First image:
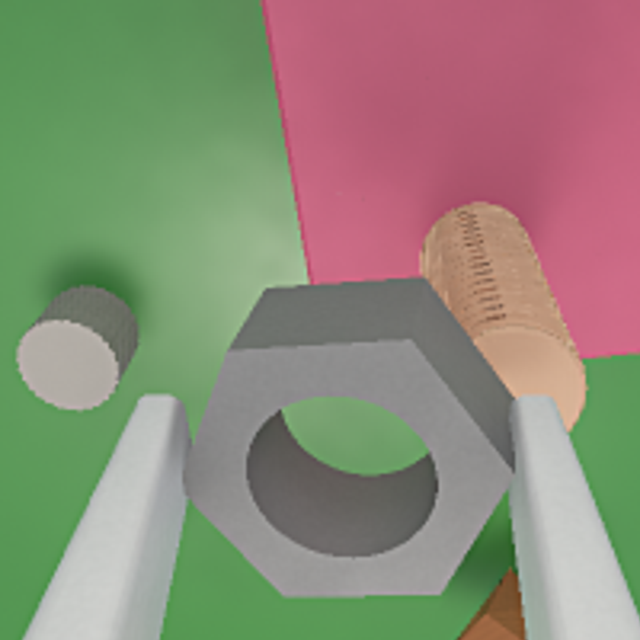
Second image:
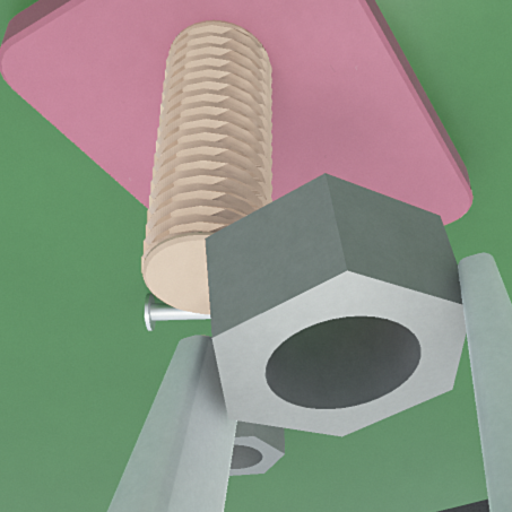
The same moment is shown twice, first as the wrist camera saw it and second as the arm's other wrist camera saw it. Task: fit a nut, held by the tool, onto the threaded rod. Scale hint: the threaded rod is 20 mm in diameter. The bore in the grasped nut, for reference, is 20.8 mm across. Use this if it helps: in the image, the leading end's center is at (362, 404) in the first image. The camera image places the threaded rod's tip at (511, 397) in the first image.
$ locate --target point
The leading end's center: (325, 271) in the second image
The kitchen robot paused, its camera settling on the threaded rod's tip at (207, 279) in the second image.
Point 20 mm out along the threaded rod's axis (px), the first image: (533, 484)
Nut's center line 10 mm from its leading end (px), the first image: (350, 447)
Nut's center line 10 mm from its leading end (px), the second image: (336, 325)
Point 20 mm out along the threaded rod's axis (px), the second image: (200, 393)
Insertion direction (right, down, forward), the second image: [-0.08, -0.83, 0.56]
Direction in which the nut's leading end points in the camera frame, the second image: [-0.18, -0.79, 0.59]
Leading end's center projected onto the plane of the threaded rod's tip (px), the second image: (324, 250)
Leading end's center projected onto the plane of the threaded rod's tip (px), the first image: (363, 389)

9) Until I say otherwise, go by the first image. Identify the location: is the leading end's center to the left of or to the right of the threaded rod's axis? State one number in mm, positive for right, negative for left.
-18.5

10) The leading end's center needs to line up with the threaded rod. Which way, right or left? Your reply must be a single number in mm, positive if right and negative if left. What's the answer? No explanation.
+18.5

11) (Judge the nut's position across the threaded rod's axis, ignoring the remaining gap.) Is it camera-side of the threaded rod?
Yes.

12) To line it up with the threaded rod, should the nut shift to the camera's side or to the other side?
the other side

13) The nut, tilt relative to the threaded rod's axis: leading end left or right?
Right

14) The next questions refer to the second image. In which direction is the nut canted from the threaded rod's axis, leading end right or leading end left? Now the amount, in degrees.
6° left

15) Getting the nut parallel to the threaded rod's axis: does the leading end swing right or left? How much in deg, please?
6° right
